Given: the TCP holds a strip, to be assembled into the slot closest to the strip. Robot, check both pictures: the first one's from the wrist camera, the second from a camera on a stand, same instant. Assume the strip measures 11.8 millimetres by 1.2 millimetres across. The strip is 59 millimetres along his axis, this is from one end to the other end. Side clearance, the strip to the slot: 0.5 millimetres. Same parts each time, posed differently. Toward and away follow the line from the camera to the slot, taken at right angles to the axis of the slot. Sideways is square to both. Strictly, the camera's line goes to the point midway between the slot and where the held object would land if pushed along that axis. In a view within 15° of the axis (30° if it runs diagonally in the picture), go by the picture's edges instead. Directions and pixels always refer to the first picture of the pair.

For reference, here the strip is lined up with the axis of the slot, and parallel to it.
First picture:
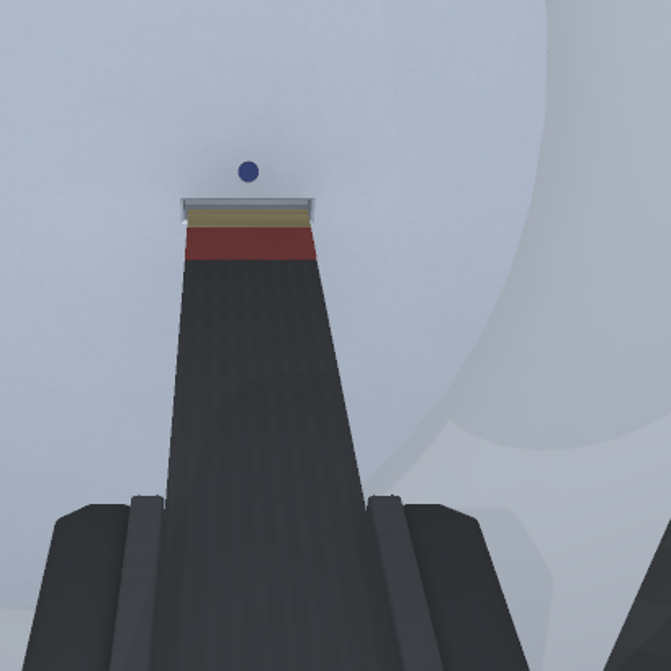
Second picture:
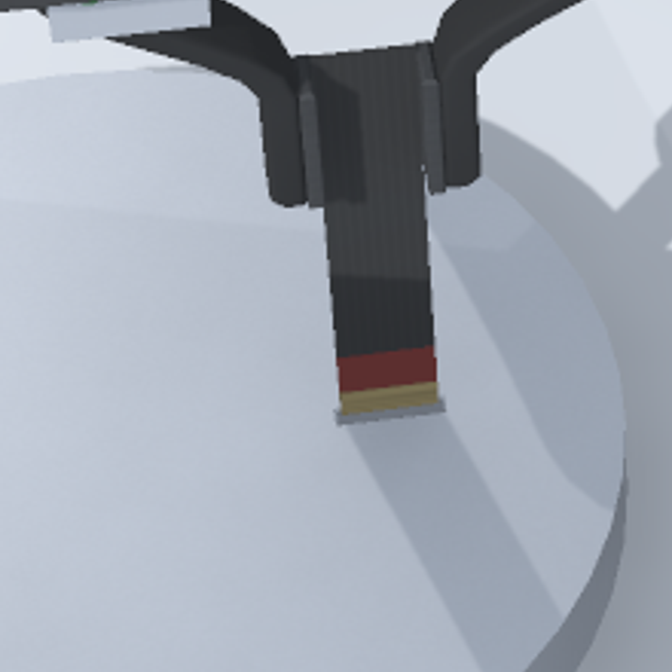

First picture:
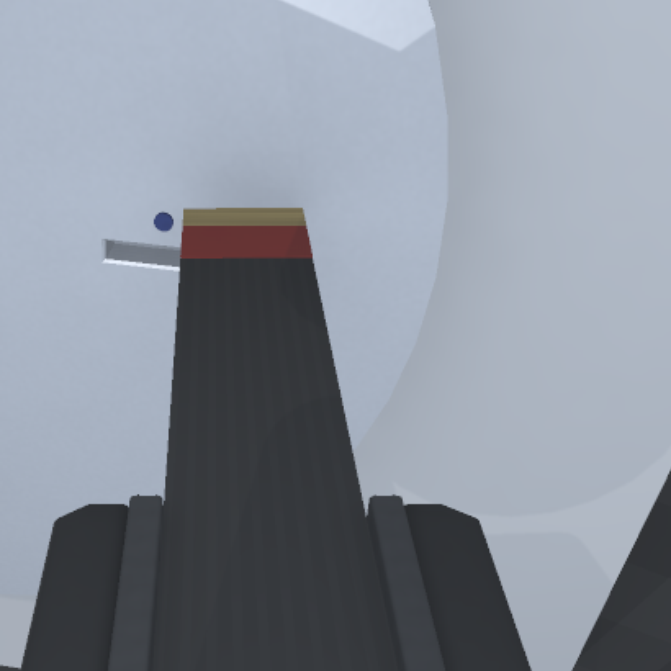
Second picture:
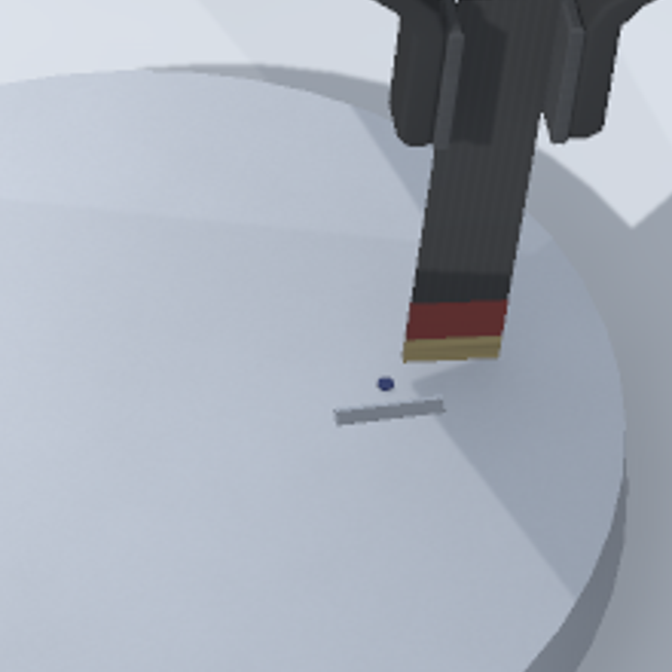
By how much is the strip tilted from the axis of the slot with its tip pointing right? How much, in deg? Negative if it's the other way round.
-9

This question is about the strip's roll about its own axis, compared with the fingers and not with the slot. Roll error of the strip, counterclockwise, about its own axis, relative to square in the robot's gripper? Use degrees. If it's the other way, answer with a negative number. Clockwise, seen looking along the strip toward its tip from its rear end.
0

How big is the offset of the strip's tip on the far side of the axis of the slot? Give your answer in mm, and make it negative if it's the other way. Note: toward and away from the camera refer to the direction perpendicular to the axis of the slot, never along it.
-8.6

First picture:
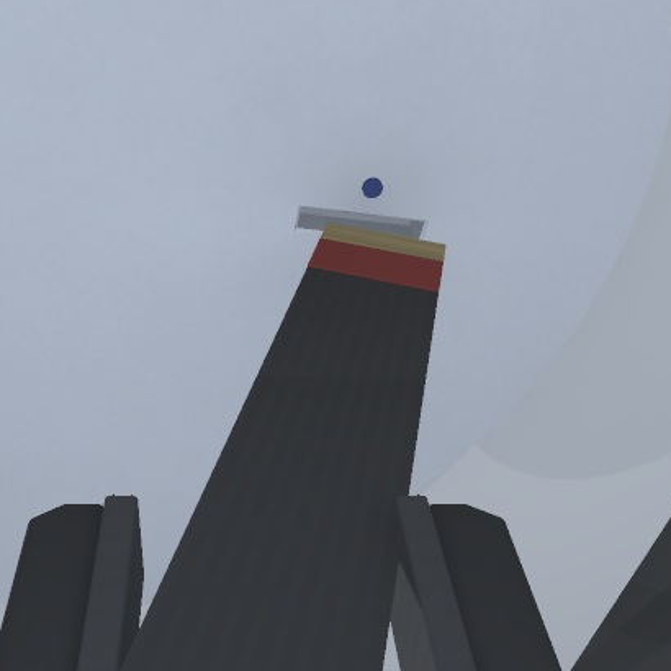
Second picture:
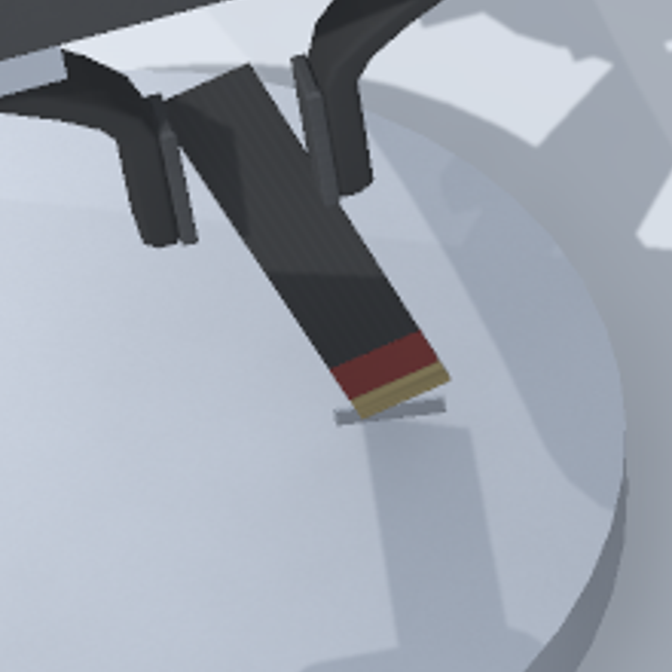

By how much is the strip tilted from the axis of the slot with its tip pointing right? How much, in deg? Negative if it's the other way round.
16

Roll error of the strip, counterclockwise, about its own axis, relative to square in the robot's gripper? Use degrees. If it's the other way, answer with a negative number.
-5

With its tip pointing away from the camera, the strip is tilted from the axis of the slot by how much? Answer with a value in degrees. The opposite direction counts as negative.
12

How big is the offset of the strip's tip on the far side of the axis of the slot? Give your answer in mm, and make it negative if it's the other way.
1.2

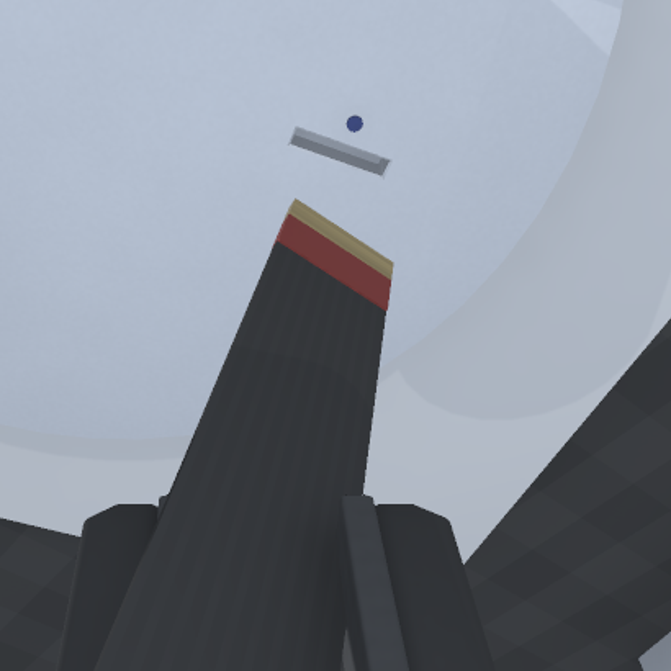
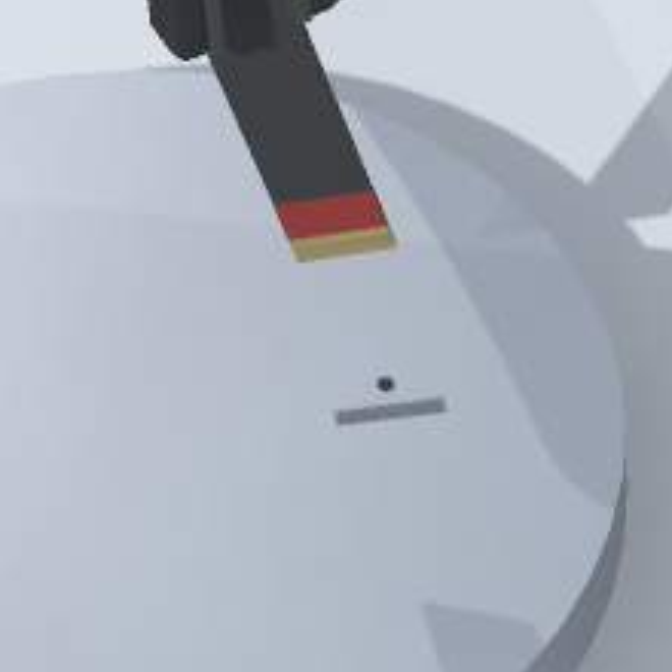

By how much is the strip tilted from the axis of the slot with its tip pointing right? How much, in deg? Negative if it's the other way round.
10

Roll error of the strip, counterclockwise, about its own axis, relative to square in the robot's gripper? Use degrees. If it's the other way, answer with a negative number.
-30

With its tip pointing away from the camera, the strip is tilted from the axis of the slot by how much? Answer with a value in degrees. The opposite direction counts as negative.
8

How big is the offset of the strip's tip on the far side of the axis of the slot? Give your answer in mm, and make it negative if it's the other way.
-3.5

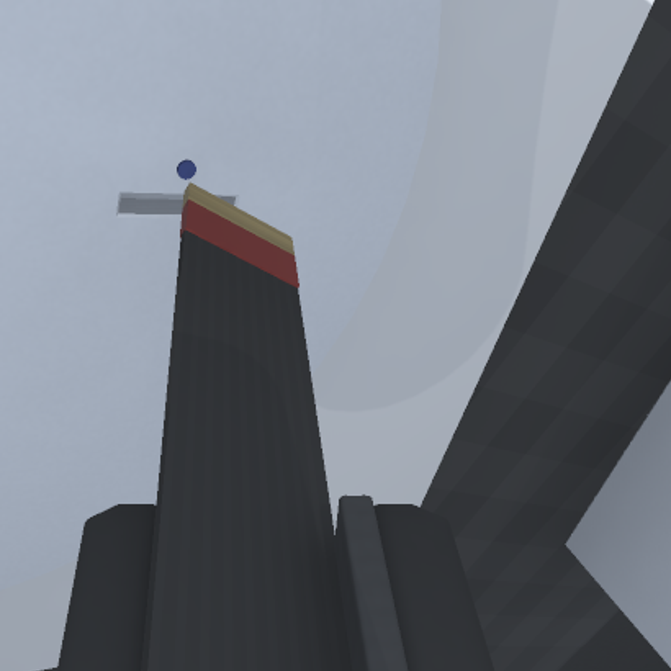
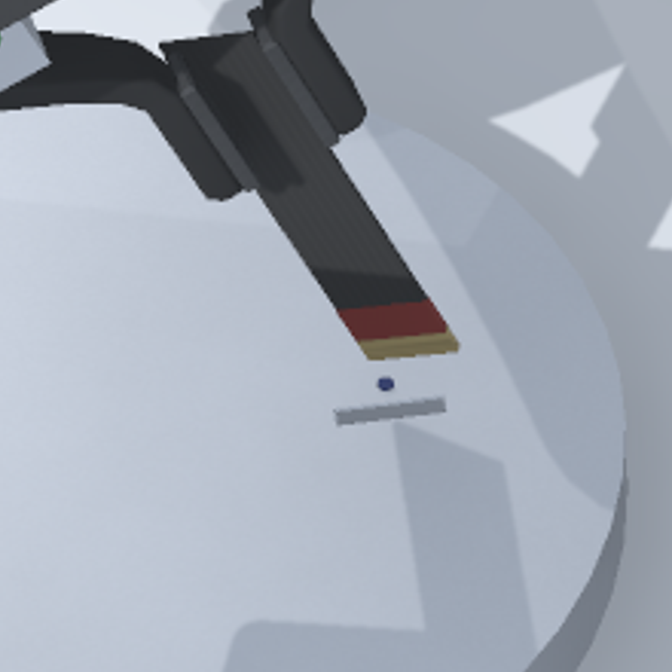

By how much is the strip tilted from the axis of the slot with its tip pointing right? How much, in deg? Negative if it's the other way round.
15

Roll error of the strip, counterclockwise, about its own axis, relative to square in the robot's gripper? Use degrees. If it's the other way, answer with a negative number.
-30

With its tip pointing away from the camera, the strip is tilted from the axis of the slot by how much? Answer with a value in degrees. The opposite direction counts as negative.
14
